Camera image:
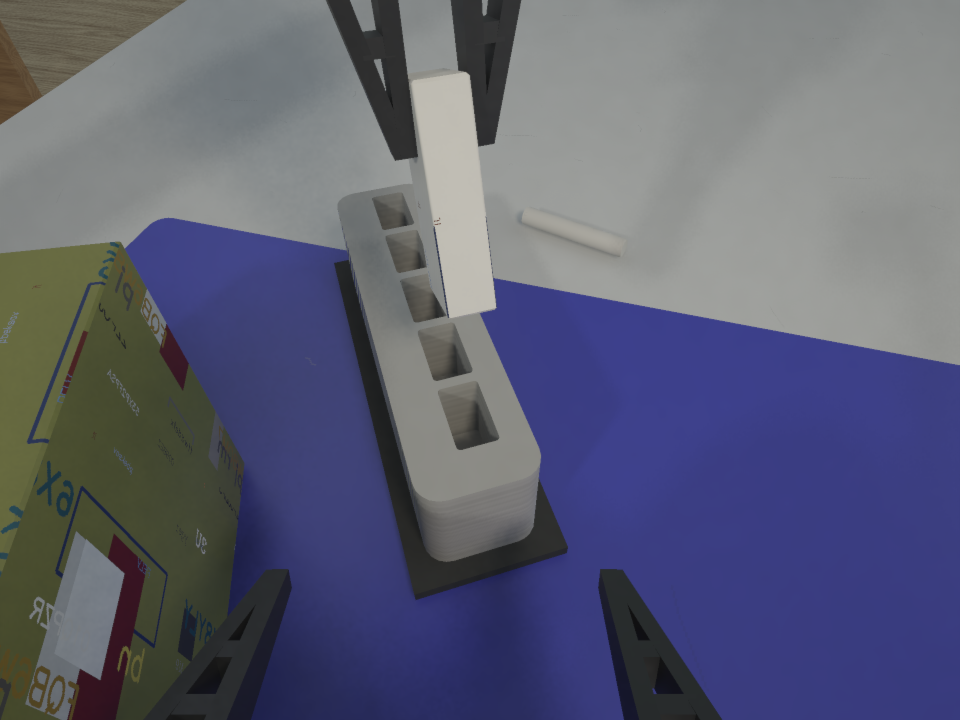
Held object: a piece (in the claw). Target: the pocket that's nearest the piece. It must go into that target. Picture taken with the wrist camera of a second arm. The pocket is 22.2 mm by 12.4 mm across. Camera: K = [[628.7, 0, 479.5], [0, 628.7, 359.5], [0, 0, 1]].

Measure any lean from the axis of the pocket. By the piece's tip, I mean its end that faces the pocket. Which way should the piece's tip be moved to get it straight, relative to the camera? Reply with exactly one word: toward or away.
away
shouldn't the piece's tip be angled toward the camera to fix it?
no
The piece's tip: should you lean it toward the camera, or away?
away
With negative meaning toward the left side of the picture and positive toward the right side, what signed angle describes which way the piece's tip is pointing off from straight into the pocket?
+5.0°
